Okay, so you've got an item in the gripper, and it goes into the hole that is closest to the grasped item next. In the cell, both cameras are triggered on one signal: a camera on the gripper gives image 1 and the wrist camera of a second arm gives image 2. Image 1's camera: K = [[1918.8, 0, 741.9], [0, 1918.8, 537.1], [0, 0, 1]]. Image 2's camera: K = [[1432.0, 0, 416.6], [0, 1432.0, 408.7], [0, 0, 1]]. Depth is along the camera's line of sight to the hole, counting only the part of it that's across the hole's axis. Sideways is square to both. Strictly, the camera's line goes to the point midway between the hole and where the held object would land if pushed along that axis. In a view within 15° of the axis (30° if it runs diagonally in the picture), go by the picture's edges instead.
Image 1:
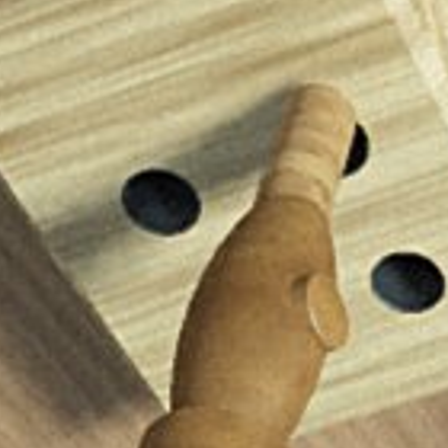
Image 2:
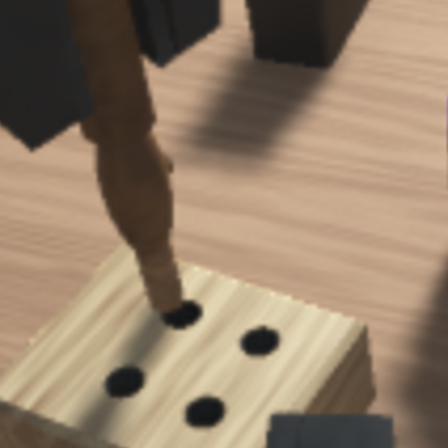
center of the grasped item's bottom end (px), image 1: x=320, y=111
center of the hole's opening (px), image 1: x=329, y=144
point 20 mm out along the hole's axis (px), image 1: x=286, y=313
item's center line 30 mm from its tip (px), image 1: x=227, y=432
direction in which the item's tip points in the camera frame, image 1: [0.03, -0.74, 0.67]
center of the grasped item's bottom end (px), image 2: x=166, y=298
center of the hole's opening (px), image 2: x=182, y=314
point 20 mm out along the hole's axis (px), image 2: x=150, y=196
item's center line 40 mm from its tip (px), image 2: x=103, y=68
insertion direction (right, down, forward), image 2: [0.06, 0.65, 0.76]
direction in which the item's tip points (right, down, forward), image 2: [0.02, 0.55, 0.84]
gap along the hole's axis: 0.9 mm
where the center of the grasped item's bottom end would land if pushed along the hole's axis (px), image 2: x=168, y=303
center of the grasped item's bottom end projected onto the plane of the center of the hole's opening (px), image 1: x=322, y=105
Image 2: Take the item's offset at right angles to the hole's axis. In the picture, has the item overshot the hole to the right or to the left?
It has overshot to the left.
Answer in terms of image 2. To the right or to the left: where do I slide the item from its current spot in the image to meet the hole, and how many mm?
To the right, 1.4 mm
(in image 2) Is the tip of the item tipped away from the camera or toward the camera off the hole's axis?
away
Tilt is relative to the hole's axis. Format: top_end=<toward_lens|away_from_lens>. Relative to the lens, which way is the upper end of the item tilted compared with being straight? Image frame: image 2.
top_end=toward_lens
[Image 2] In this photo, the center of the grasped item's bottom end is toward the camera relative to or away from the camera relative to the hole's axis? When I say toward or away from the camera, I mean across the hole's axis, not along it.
away
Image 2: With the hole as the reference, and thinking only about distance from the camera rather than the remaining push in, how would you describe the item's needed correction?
Closer to the camera
